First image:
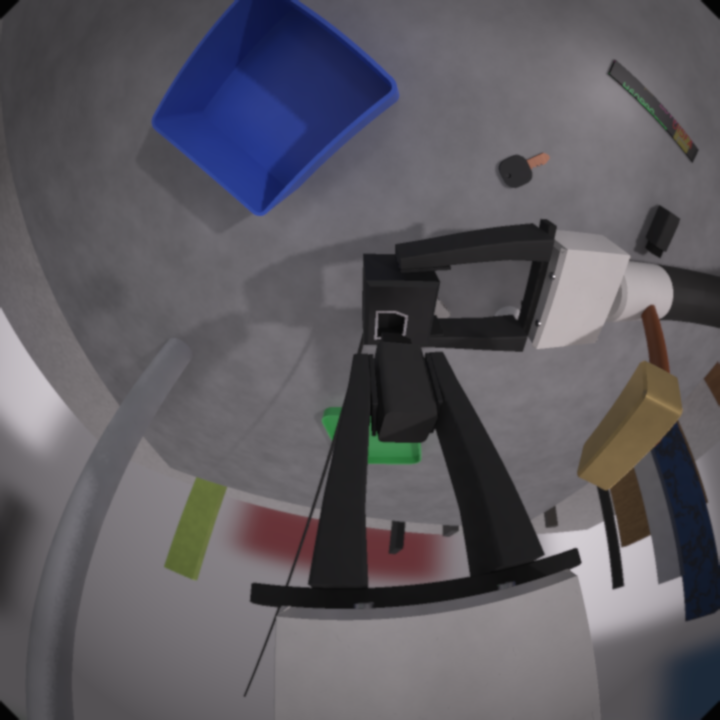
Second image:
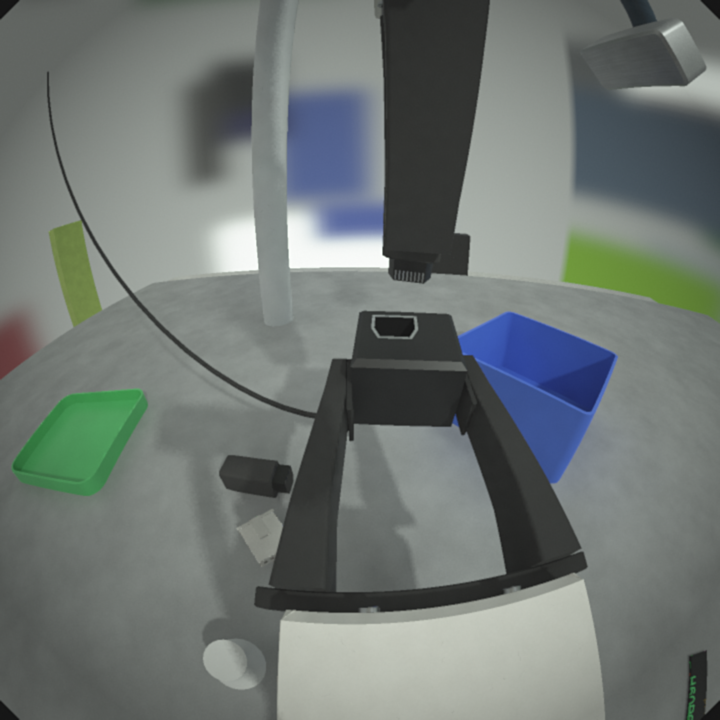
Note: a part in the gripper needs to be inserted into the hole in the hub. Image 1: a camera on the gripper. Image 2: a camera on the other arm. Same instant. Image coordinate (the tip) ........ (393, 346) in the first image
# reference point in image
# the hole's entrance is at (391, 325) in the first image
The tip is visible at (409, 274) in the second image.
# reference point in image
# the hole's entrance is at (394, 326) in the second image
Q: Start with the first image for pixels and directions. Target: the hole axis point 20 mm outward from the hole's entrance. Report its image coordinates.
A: (395, 351)

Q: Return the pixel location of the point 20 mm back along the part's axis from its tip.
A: (399, 378)

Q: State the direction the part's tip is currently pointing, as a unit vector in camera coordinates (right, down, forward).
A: [-0.03, -0.66, 0.75]

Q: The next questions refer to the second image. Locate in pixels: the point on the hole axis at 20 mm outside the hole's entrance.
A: (396, 279)

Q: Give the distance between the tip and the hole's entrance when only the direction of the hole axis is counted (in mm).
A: 21.6

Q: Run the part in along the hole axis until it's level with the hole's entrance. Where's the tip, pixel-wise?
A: (406, 324)

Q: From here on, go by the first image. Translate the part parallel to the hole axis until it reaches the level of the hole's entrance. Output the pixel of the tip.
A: (388, 318)

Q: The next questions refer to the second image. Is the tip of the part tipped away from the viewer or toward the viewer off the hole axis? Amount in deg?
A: 0°

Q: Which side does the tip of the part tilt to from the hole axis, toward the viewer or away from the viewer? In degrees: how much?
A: 0°

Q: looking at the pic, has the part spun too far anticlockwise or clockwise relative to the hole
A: clockwise

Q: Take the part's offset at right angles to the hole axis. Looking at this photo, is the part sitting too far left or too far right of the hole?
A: It's sitting too far right.

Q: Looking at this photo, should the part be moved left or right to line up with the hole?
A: It should be moved left.
